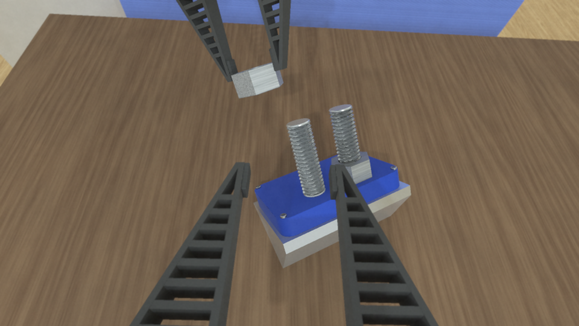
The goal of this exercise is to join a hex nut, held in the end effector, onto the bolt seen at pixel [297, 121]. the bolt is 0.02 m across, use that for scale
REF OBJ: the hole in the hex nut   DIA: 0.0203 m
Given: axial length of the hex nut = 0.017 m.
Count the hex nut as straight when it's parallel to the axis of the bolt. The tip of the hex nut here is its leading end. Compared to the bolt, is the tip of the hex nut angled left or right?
Right.
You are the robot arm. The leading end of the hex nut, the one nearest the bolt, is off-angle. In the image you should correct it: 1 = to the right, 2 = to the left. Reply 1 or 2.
2
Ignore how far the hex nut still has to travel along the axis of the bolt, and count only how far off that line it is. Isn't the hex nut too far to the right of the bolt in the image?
No
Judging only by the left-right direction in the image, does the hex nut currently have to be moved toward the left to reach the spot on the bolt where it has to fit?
No
